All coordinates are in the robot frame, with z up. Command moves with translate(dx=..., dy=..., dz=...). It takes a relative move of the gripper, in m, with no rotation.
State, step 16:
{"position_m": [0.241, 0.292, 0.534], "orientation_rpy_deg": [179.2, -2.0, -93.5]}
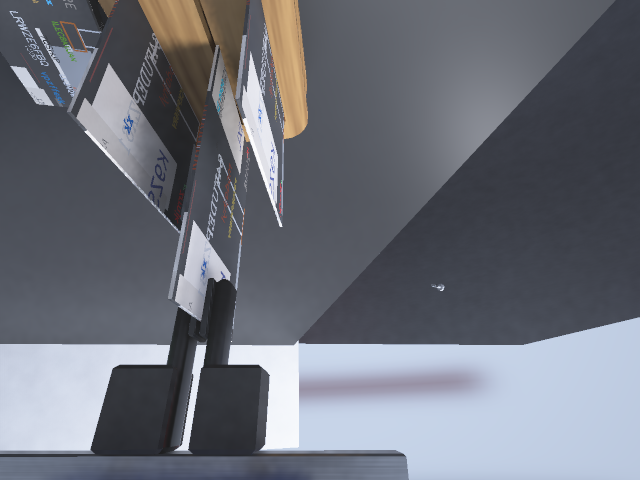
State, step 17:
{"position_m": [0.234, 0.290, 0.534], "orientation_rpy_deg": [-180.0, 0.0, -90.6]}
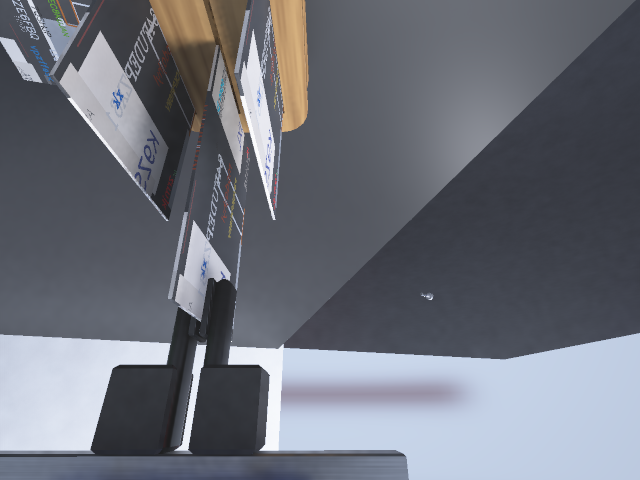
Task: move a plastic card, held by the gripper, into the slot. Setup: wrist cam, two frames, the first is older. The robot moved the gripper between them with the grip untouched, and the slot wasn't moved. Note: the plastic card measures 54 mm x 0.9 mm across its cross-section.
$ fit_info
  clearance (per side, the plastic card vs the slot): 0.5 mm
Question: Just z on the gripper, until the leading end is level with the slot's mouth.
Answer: translate(dx=0.000, dy=0.000, dz=-0.001)

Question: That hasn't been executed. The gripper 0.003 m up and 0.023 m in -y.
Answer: translate(dx=0.000, dy=-0.023, dz=0.003)

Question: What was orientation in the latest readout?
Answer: [-180.0, 0.0, -90.6]

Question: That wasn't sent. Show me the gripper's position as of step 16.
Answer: [0.241, 0.292, 0.534]
